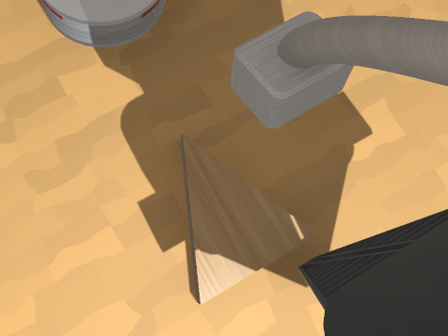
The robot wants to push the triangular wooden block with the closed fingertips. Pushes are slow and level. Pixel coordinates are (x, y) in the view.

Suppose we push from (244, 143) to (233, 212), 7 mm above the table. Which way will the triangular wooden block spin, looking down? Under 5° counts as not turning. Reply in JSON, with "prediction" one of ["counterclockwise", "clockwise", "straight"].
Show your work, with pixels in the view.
In the view, it goes mostly down.
The center of mass is at (230, 220).
The push's line passes through the center of mass.
Pushing down, through the center of mass, slides it with almost no turn.
Answer: {"prediction": "straight"}
